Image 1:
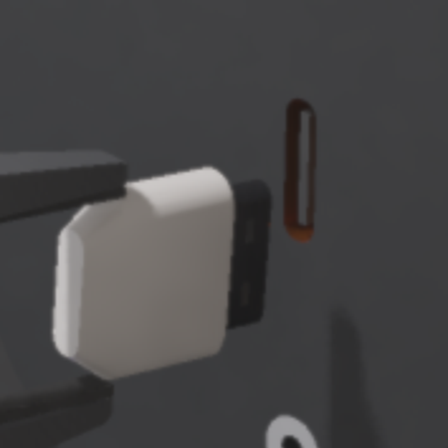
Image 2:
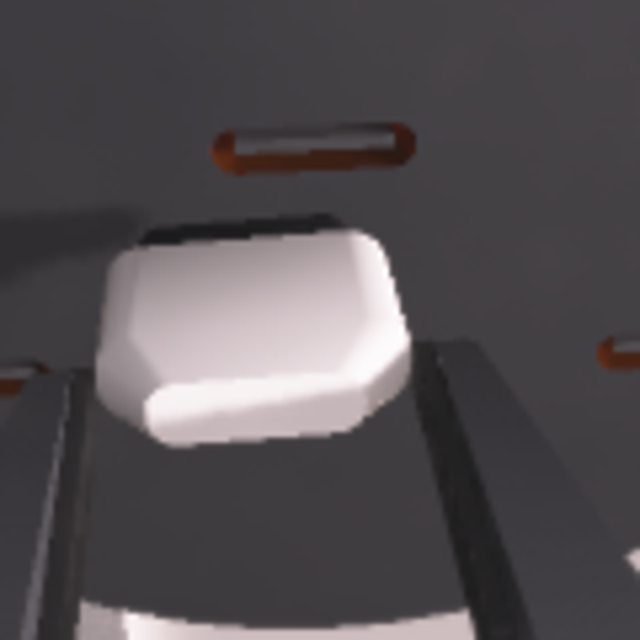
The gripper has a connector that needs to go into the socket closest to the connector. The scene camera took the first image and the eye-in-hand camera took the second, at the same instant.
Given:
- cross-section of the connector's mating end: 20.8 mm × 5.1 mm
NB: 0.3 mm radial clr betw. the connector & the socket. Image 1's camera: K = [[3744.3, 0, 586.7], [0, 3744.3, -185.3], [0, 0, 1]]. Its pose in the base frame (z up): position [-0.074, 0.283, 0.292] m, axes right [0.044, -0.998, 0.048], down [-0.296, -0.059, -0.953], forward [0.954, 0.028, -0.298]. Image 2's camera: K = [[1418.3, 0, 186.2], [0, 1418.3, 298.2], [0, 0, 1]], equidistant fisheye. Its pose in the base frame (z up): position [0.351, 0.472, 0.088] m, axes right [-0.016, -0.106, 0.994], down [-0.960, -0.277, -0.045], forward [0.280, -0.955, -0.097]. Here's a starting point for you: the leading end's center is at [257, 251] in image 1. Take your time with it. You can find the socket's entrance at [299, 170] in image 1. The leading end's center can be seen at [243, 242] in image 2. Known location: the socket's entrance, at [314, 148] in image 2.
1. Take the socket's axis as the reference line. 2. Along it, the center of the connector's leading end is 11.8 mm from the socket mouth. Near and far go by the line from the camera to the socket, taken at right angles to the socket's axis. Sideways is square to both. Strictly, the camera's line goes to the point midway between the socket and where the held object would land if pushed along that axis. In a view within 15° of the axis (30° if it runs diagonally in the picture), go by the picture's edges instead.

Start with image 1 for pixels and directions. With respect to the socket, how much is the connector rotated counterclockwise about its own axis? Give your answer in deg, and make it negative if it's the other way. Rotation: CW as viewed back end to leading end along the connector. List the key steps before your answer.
Across its leading end, its midline runs from [252, 321] to [263, 180]
Matched to the socket, that would run from [252, 321] to [263, 180]
So it's rolled about 0°
Answer: 0
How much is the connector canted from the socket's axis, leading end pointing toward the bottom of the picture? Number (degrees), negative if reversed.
9
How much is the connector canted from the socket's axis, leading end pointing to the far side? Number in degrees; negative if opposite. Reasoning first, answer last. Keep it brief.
Leading end at [257, 251]
30 mm back along its center line: [74, 291]
If it were straight, that would be at [103, 319]
The difference has a component of 19.5 px to the far side
At about 5.02 px/mm, that's 19.5 / 5.02 = 3.9 mm
Its back end leans asin(3.9 / 30) = 7° that way, so its leading end points to the near side
Answer: -7
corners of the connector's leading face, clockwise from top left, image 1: [251, 174], [274, 186], [263, 327], [241, 314]
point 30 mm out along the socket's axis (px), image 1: [150, 234]
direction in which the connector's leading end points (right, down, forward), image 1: [0.75, -0.10, 0.66]
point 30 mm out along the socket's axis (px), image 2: [322, 336]
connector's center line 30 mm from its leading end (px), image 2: [255, 402]
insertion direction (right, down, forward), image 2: [0.05, -0.63, 0.77]
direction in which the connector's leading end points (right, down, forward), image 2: [0.00, -0.46, 0.89]
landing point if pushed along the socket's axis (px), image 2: [244, 175]
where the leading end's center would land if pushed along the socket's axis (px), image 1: [314, 225]
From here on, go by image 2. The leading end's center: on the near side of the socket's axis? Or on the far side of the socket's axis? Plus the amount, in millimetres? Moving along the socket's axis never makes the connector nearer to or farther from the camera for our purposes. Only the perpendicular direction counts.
far side, 3.4 mm
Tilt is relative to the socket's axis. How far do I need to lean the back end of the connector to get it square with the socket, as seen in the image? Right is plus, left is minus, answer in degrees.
-3°
